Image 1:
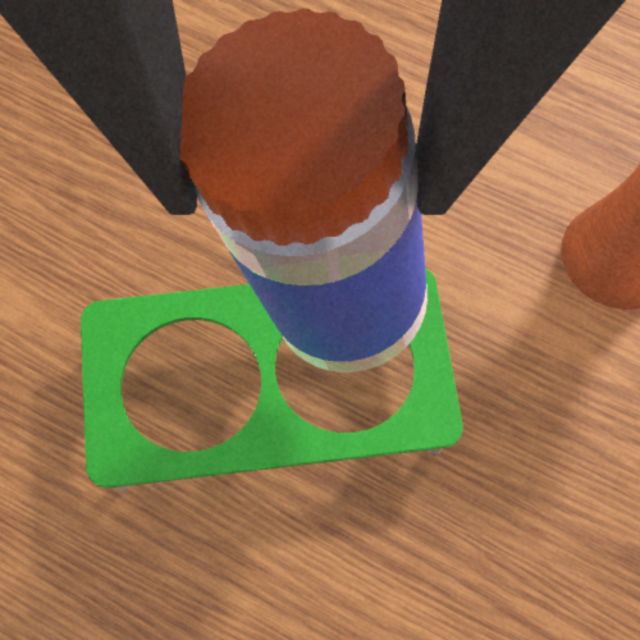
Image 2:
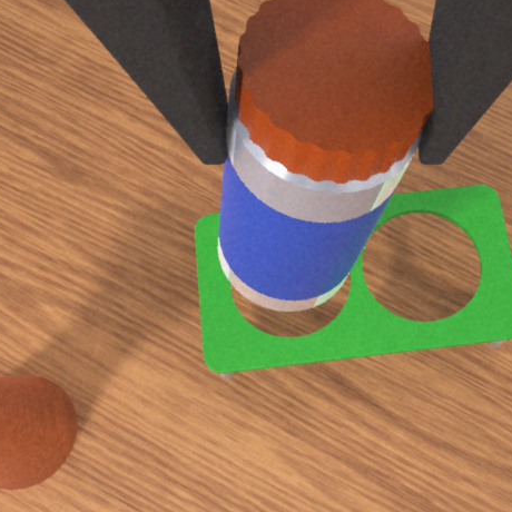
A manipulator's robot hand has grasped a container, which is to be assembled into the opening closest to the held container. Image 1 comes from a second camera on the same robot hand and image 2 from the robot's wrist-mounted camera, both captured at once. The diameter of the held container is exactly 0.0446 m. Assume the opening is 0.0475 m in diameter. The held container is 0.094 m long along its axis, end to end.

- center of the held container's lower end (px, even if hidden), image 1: (350, 300)
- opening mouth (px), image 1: (344, 364)
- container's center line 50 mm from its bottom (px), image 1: (324, 221)
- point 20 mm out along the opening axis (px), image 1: (347, 344)
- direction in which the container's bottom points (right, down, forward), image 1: [0.17, 0.27, 0.95]
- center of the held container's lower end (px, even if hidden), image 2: (285, 250)
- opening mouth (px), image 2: (290, 279)
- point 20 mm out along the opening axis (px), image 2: (287, 260)
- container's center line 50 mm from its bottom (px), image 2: (308, 173)
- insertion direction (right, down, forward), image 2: [0.00, 0.30, 0.95]
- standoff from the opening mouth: 42 mm
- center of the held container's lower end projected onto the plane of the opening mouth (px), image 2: (290, 291)
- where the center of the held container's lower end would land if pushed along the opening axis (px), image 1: (343, 350)
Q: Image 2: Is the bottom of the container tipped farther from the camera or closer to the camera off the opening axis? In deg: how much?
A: 0°
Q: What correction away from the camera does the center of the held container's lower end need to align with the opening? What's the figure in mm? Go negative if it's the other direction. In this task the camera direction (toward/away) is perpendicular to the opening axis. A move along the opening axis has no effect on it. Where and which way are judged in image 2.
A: 5
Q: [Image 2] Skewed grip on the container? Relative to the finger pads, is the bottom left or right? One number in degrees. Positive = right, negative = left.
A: -10
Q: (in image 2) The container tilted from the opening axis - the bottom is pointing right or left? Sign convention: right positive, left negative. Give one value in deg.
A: -10
